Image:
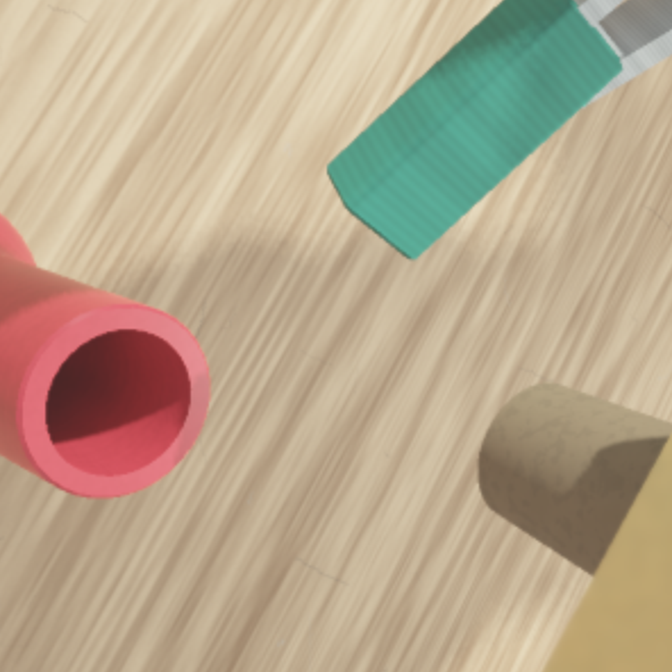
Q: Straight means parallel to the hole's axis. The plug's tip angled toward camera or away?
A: away

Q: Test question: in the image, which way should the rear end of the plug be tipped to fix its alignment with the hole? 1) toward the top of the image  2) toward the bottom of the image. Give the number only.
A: 1

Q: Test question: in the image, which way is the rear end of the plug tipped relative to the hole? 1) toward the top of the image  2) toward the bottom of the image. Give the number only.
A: 2

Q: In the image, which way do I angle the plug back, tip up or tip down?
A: Tip down

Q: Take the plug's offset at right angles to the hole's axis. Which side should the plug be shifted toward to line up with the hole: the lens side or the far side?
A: the lens side

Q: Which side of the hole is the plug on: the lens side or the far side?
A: the far side

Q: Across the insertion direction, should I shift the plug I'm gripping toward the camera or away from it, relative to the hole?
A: I should shift it toward the camera.

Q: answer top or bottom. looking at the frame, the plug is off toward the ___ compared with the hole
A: top

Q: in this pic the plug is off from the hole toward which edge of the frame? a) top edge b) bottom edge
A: a

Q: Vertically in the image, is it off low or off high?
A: High
